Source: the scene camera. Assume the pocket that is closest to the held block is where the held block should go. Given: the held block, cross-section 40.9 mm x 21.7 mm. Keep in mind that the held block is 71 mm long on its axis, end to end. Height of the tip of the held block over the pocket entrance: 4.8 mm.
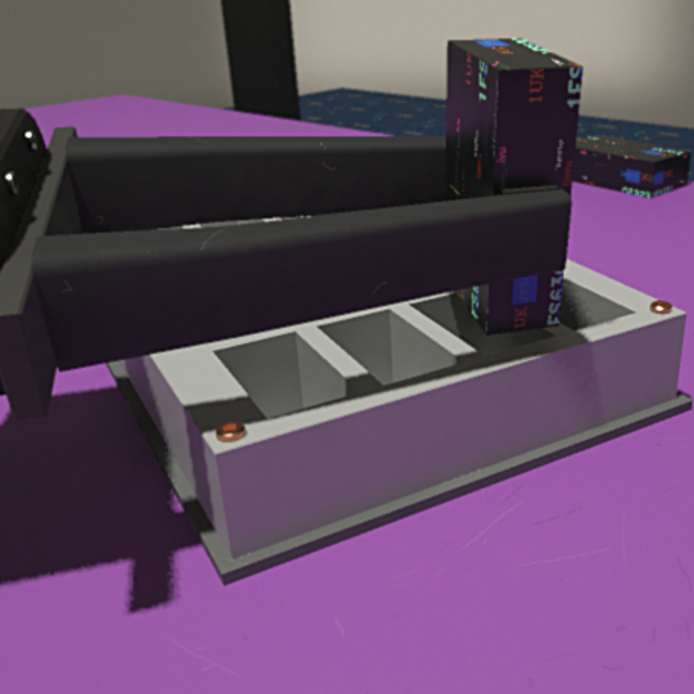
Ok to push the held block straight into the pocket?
No. Swing the held block's tail end 4° away from the viewer, pivoting on its tip. Roll it 14° anticlockwise, as seen from its tail end. Shift the held block 6 mm to the left and 4 mm toward the viewer. Then guide it straight in.
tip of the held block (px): [497, 299]
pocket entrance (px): [478, 319]
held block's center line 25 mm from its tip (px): [502, 221]
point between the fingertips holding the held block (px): [524, 197]
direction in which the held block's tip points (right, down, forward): [-0.02, 0.86, 0.50]
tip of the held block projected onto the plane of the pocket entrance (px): [497, 314]
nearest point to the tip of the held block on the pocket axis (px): [478, 304]
